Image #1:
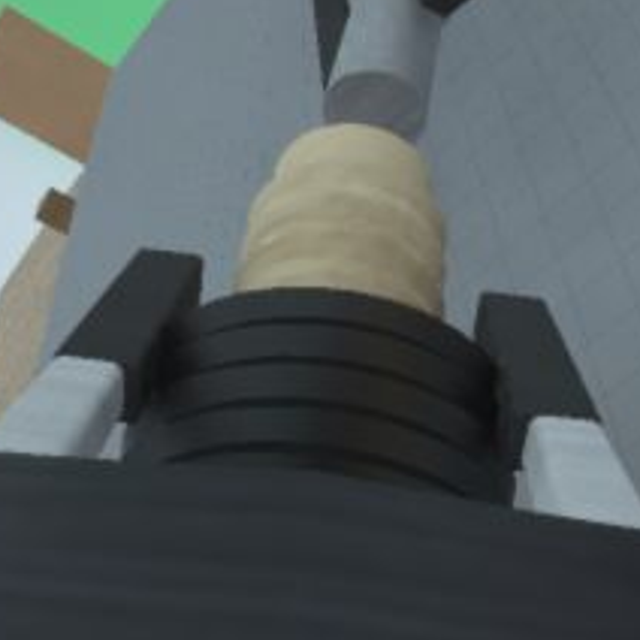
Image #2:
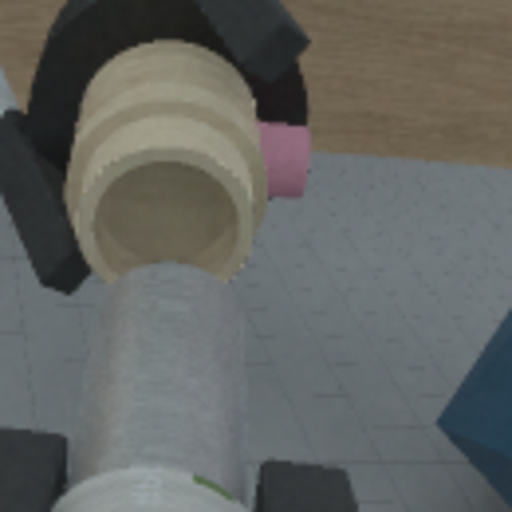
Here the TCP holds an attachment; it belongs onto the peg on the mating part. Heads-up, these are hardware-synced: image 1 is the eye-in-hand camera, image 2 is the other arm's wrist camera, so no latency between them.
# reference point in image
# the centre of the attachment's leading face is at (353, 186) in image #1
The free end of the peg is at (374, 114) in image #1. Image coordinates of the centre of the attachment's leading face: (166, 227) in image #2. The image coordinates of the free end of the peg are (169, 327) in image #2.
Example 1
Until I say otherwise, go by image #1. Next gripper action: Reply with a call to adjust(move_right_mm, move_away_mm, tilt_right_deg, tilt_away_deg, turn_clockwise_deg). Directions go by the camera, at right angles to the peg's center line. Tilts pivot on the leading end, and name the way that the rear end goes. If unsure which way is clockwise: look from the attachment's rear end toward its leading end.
adjust(0.7, 2.5, -4, 0, 0)
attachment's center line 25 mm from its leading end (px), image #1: (339, 299)
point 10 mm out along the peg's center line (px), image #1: (366, 148)
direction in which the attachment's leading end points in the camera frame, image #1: [0.05, -0.75, 0.66]
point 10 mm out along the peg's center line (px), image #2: (172, 287)
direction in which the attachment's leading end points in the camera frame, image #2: [0.04, 0.64, -0.77]
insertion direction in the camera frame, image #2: [0.00, 0.67, -0.74]
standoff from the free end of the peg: 23 mm
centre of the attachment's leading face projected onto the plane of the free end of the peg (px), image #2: (157, 313)
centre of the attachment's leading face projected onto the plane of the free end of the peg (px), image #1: (372, 103)

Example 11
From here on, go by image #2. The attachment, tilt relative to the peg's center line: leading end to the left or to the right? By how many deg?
2° right

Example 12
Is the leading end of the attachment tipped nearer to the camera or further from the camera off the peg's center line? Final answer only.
nearer

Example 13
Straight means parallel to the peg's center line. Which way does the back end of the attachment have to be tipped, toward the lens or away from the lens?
Toward the lens

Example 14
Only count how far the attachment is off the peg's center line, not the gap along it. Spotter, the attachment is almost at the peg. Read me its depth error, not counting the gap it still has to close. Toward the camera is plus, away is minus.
+2 mm

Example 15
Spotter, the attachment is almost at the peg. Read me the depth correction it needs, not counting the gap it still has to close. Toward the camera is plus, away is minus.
-2 mm
